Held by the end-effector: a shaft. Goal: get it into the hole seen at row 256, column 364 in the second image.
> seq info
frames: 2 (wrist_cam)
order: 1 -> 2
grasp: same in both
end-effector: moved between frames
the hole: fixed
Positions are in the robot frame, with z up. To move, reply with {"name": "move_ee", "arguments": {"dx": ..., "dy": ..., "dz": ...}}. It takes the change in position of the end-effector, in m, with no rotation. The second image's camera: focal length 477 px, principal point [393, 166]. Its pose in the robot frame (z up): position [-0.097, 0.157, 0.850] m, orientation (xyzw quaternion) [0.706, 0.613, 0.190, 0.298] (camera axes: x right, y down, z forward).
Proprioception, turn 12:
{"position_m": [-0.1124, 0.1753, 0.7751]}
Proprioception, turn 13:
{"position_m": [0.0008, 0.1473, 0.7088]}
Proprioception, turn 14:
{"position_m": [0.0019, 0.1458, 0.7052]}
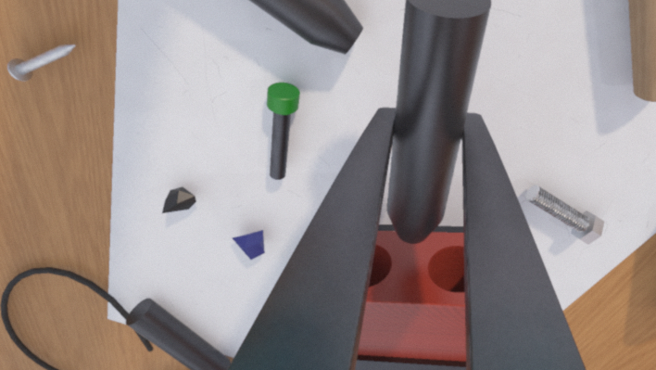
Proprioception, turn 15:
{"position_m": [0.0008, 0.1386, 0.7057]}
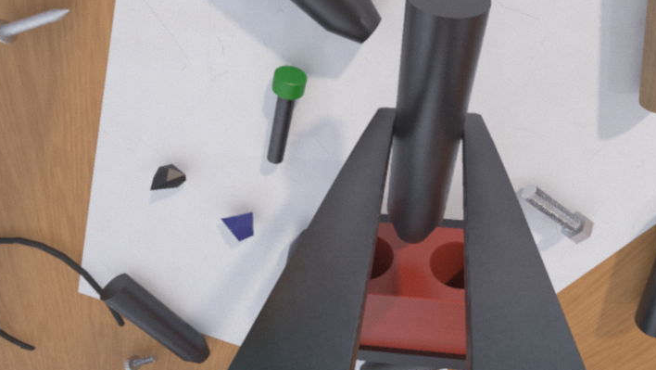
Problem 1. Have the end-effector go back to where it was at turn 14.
{"name": "move_ee", "arguments": {"dx": 0.0011, "dy": 0.0072, "dz": -0.0005}}
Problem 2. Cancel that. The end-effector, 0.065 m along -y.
{"name": "move_ee", "arguments": {"dx": 0.0000, "dy": -0.0650, "dz": 0.0000}}
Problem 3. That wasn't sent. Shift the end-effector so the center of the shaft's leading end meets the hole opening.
{"name": "move_ee", "arguments": {"dx": 0.0113, "dy": -0.0231, "dz": 0.0040}}
